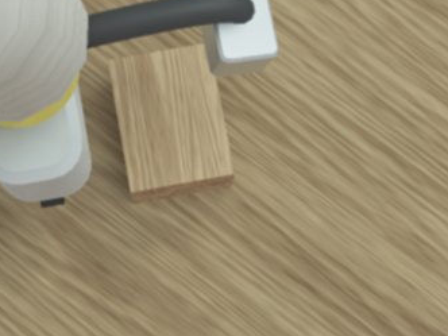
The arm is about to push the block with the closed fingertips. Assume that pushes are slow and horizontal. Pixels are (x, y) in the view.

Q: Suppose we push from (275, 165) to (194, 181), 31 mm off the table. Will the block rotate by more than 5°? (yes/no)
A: yes
